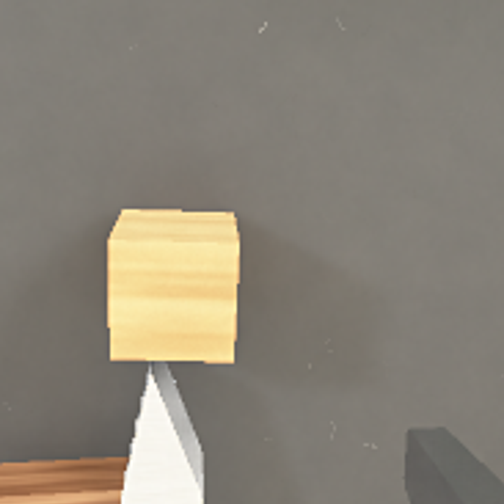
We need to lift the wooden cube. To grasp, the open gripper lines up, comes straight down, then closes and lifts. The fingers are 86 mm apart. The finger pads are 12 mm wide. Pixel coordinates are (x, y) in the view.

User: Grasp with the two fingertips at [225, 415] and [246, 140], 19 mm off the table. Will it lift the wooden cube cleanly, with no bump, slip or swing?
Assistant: Yes
